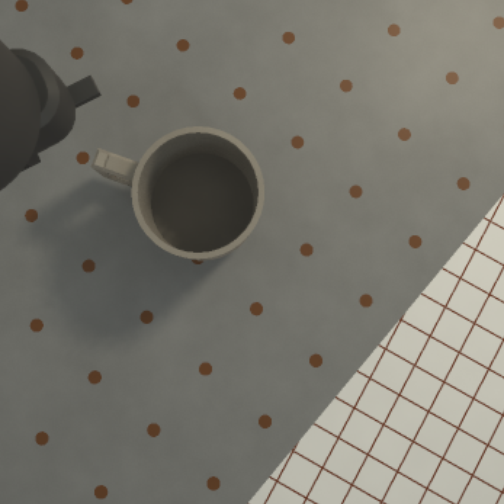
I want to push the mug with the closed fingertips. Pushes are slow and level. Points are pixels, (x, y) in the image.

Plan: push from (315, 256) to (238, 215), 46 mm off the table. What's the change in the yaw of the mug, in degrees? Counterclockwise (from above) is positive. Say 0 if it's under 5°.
0
